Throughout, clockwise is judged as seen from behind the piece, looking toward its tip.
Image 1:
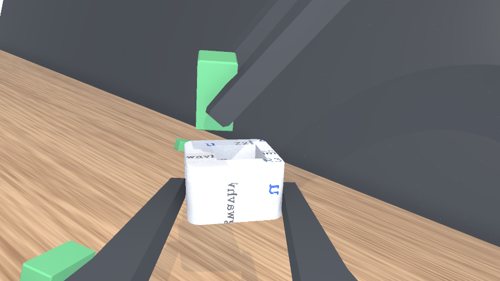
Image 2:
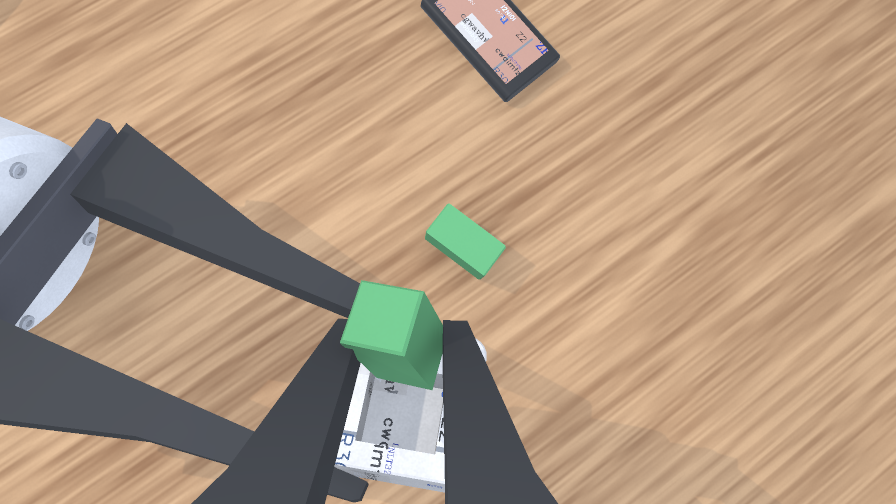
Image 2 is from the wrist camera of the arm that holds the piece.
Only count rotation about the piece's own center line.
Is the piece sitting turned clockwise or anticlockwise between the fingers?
clockwise

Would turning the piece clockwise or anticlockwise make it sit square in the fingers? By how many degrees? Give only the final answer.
15° anticlockwise
